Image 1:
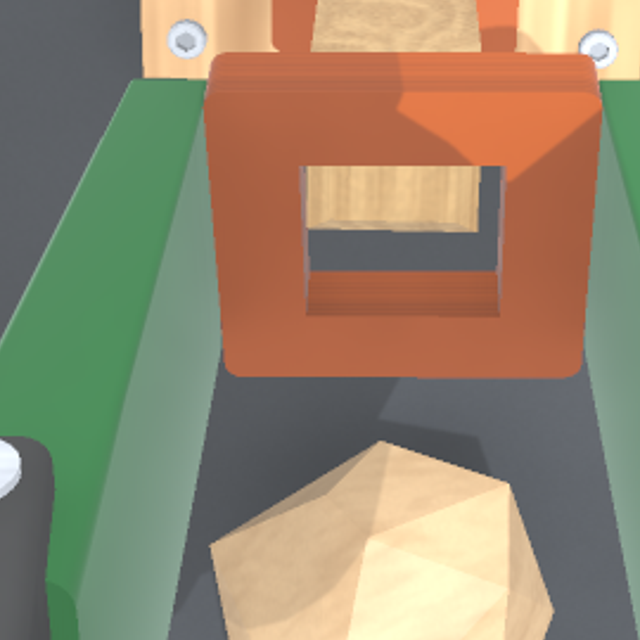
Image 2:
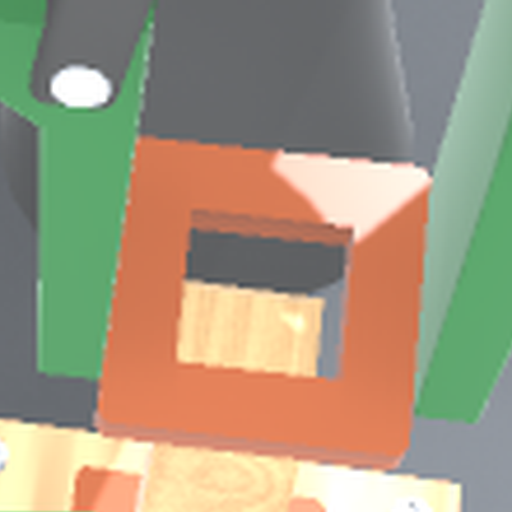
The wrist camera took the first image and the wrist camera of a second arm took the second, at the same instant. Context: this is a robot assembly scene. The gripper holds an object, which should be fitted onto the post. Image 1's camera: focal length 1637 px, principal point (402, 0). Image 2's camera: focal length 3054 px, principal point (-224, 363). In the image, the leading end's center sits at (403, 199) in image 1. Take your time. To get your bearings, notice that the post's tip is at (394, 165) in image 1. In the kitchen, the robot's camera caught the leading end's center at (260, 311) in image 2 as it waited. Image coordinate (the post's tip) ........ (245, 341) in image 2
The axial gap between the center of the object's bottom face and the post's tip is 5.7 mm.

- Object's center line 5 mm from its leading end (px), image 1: (402, 242)
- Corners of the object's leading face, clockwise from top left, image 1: (209, 49), (597, 50), (574, 331), (231, 330)
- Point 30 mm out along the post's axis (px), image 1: (391, 378)
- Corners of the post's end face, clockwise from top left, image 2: (197, 288), (303, 303), (294, 394), (186, 379)
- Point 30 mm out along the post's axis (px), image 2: (284, 168)
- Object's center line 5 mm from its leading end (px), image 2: (265, 294)
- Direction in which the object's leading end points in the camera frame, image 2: [0.05, 0.31, 0.95]
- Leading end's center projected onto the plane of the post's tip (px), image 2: (253, 342)
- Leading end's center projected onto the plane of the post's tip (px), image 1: (403, 165)
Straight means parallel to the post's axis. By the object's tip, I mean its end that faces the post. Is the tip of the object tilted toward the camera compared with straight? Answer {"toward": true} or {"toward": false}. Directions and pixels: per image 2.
{"toward": false}
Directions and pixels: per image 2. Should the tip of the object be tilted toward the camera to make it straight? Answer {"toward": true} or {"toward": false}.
{"toward": true}
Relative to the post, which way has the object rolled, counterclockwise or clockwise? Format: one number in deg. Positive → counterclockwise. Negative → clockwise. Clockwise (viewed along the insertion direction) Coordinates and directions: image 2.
+1
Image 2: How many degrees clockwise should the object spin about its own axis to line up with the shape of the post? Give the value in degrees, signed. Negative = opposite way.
+1
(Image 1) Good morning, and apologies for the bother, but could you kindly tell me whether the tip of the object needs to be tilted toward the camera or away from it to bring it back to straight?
Away
